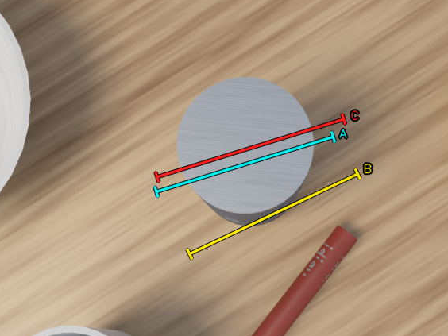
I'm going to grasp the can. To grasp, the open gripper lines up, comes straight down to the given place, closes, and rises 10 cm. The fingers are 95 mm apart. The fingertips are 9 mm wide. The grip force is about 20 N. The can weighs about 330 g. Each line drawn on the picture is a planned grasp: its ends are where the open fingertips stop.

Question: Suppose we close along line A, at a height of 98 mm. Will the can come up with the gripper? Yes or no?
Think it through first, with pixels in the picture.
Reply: Open fingertips: (156, 191) and (333, 136)
Way in: clear.
The fingers overlap it by 24 mm from their tips.
Width at the pads: 65 mm
Once gripped, the pads press on it head-on.
Weight: about 330 g
Center of mass: (248, 162), 6 mm horizontally from the middle of where it's gripped
The pads can hold that.
Answer: Yes
